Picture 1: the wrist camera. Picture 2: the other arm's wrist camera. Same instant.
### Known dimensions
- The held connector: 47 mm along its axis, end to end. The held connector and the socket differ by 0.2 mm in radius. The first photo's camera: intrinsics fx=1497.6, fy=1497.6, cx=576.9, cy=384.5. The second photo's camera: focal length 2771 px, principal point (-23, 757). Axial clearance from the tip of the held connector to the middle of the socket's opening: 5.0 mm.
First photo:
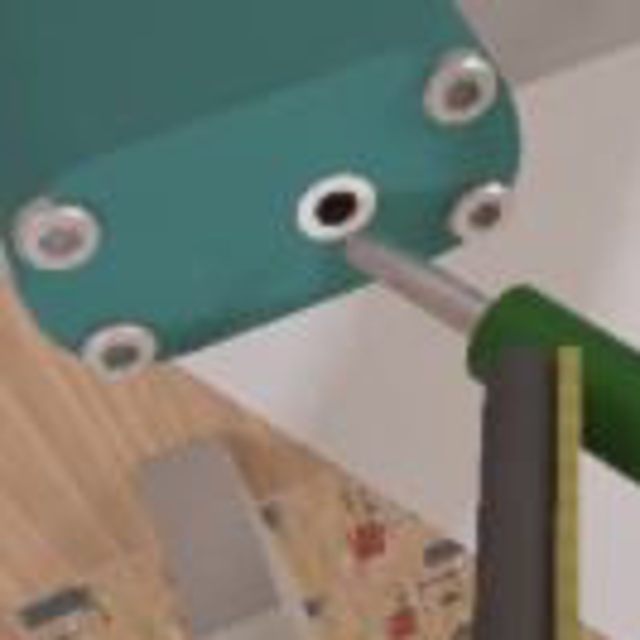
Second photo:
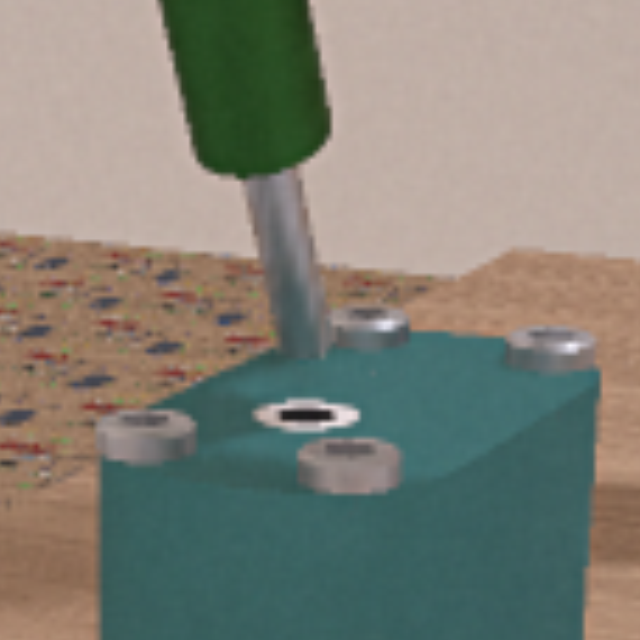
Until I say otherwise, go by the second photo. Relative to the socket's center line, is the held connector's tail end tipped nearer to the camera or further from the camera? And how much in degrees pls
Nearer, 23°
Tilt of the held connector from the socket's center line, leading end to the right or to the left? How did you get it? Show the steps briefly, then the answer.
Leading end at (307, 349)
20 mm back along its center line: (257, 111)
If it were straight, that would be at (315, 64)
The difference has a component of 55.5 px to the left
At about 14.78 px/mm, that's 55.5 / 14.78 = 3.8 mm
Its tail end leans asin(3.8 / 20) = 11° that way, so its leading end points to the right
Answer: Right
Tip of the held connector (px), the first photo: (356, 242)
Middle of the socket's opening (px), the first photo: (336, 207)
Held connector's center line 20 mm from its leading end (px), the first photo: (520, 344)
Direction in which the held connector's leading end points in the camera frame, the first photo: [-0.77, -0.48, 0.43]
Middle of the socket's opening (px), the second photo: (306, 415)
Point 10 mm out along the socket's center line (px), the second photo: (310, 279)
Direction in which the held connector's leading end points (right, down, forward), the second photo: [0.25, 0.69, 0.68]
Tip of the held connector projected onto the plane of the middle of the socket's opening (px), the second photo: (305, 416)
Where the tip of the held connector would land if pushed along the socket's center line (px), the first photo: (338, 207)
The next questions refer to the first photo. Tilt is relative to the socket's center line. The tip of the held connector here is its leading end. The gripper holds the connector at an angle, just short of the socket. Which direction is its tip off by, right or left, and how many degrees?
Left, 25 degrees
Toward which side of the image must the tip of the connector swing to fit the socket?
Right
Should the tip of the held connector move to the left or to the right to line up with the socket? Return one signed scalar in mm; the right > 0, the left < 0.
-0.2
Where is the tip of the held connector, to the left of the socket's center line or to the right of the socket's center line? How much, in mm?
Right, 0.2 mm
